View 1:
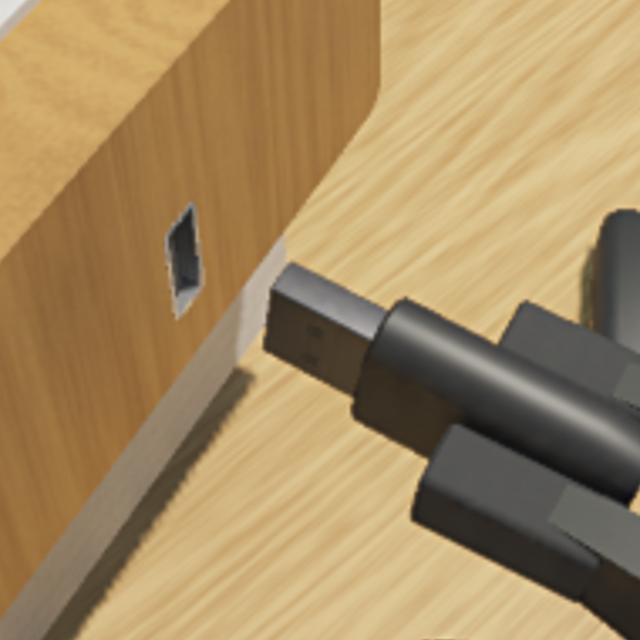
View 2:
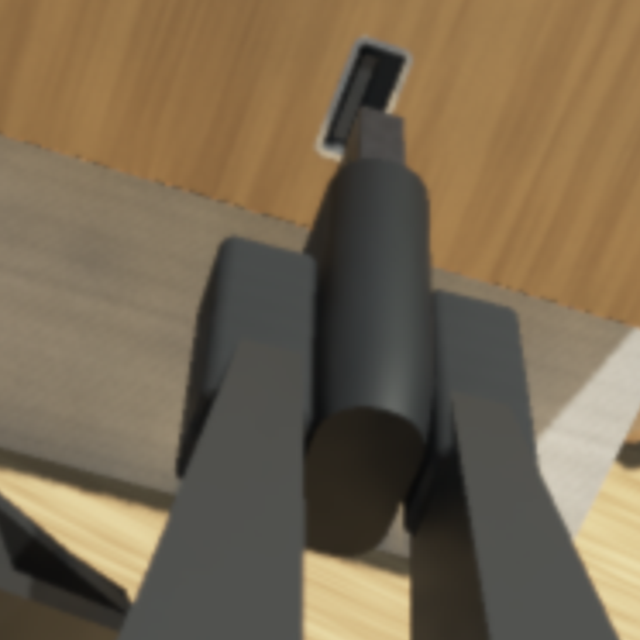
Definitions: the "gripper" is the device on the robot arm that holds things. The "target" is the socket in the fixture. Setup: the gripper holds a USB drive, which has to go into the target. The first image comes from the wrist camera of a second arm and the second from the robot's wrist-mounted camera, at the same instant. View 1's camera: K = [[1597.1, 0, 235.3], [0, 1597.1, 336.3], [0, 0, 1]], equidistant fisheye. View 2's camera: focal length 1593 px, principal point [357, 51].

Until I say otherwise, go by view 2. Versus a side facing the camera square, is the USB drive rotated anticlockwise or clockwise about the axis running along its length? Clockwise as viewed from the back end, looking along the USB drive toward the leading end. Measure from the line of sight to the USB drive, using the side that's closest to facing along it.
Clockwise
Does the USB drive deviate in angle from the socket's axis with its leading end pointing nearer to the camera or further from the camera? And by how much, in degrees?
Nearer, 9 deg
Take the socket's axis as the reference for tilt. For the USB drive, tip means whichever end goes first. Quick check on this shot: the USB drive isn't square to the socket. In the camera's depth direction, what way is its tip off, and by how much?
Toward the camera, 9°
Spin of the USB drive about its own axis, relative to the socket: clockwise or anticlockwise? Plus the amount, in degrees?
Anticlockwise, 3 deg
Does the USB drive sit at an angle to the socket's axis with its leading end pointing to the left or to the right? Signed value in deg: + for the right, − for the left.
+5
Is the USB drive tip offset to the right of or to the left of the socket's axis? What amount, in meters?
Left, 0.0007 m
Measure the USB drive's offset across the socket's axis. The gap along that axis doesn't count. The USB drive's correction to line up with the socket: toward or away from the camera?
Toward
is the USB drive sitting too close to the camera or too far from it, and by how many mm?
too far from the camera, 1.4 mm
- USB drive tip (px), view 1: [275, 305]
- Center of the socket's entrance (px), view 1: [184, 262]
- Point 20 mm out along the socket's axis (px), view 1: [350, 324]
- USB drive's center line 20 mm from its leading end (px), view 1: [442, 393]
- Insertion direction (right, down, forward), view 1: [-0.87, -0.34, 0.36]
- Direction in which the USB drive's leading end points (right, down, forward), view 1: [-0.86, -0.46, 0.23]
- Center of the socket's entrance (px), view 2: [363, 103]
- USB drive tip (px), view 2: [364, 160]
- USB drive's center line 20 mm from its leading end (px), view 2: [359, 291]
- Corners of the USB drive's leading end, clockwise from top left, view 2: [360, 104], [405, 116], [367, 214], [323, 202]
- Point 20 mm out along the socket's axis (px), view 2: [375, 187]
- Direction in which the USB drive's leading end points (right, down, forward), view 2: [0.02, -0.50, 0.87]
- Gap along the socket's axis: 0.0110 m
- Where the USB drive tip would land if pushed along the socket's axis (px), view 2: [358, 115]
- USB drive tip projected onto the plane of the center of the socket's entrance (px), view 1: [185, 271]
